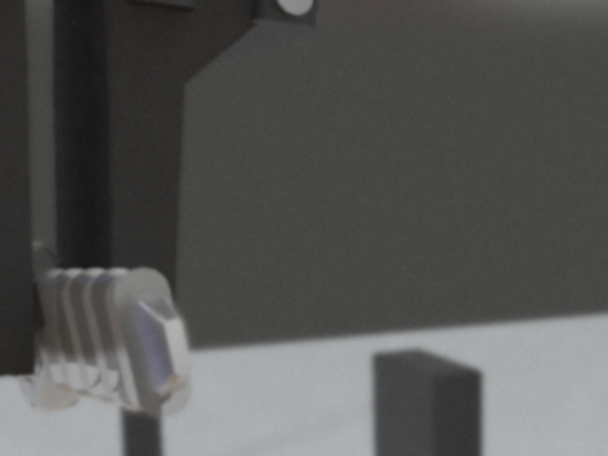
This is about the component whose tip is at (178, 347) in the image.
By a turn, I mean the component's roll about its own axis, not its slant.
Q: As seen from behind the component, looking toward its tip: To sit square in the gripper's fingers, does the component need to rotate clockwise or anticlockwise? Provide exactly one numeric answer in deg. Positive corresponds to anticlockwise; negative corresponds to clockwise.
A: 11
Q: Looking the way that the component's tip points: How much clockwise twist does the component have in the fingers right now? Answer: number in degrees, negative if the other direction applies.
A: 11
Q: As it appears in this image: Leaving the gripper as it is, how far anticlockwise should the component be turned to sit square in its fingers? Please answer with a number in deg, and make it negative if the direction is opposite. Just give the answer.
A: -11
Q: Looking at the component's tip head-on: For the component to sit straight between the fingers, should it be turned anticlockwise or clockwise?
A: clockwise
